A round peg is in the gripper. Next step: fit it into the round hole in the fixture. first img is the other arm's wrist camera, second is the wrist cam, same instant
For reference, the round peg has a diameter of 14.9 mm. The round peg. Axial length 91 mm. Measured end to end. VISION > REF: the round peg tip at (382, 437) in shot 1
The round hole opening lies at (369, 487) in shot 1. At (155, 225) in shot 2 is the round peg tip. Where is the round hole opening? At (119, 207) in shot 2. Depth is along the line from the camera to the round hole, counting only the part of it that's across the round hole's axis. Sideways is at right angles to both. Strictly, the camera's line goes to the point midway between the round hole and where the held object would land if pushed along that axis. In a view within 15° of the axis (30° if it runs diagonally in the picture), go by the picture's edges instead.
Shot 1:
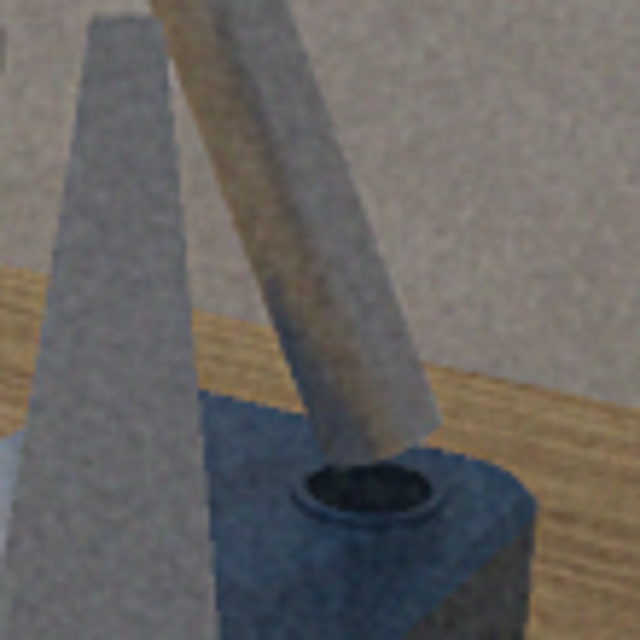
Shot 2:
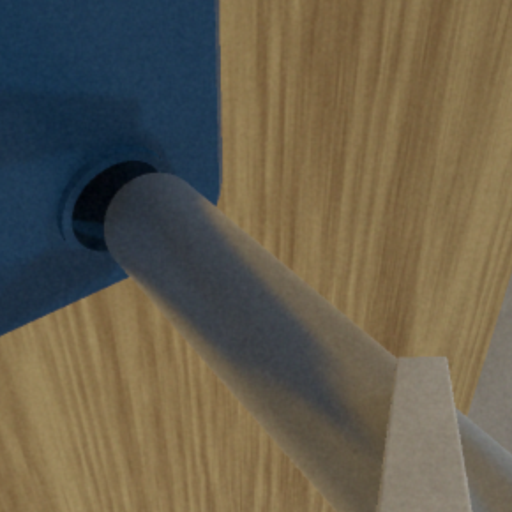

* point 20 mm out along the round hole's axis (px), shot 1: (376, 329)
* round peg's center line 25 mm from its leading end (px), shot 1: (310, 245)
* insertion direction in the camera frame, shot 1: [-0.02, 0.97, 0.22]
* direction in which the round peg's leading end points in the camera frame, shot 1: [0.35, 0.93, 0.13]
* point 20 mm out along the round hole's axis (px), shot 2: (195, 296)
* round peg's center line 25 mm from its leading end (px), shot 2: (225, 294)
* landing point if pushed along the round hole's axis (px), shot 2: (134, 202)
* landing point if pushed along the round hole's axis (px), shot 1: (380, 480)
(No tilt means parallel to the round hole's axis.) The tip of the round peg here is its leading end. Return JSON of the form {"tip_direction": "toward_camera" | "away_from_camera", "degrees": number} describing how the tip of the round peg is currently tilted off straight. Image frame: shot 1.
{"tip_direction": "toward_camera", "degrees": 3}
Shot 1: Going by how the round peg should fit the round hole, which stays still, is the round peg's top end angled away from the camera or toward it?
The top end is angled 3 degrees away from the camera.
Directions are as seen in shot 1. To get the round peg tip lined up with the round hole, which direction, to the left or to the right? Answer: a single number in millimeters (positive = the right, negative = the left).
-1.3
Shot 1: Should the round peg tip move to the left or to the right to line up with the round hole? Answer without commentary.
left
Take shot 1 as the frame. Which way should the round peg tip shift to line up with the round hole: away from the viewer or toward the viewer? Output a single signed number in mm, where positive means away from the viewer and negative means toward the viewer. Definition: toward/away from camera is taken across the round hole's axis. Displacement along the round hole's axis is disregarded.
-2.1
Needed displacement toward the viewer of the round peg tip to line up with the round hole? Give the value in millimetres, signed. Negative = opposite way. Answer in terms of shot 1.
+2.1
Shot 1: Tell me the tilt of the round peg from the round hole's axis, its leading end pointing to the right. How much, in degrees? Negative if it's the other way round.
+22
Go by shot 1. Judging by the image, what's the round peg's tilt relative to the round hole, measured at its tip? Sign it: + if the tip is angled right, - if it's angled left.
22°
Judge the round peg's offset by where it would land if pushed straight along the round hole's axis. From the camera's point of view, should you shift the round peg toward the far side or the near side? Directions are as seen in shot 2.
The near side
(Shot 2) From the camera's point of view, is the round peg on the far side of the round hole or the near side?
The far side
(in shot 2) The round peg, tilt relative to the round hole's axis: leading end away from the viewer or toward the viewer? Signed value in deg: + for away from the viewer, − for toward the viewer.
+22
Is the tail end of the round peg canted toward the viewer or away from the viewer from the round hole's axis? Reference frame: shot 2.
toward
